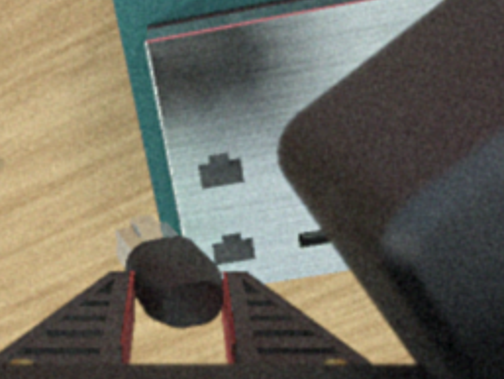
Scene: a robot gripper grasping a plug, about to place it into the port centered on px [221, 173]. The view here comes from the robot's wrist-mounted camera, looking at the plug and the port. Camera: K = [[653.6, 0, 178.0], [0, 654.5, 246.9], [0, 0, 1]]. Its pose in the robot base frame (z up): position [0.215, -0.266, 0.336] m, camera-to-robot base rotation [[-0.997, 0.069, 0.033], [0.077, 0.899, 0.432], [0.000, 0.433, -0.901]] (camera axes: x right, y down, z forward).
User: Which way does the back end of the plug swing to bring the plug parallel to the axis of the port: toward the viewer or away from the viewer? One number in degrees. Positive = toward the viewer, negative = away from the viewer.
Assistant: -2
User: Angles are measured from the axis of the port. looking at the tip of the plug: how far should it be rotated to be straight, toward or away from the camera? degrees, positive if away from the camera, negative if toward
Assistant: -2°
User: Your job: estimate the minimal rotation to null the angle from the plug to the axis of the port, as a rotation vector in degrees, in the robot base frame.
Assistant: [-1, 20, 0]
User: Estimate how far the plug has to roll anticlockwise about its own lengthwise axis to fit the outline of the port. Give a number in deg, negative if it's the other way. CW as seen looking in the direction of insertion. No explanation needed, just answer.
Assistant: 10
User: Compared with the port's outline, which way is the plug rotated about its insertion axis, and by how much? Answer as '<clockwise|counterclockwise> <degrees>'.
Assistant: clockwise 10
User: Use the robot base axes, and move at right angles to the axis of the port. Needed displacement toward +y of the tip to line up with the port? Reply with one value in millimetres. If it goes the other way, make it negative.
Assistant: 1.4
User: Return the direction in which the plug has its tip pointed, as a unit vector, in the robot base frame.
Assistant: [0.34, 0.02, -0.94]
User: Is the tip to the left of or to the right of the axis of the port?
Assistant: left
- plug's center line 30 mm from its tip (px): (188, 297)
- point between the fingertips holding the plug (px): (178, 292)
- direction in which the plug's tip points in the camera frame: [-0.33, -0.37, 0.87]
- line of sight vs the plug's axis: 27°
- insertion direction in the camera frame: [0.00, -0.43, 0.90]
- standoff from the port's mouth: 43.2 mm
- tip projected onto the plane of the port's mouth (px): (149, 174)
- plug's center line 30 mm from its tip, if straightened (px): (133, 308)
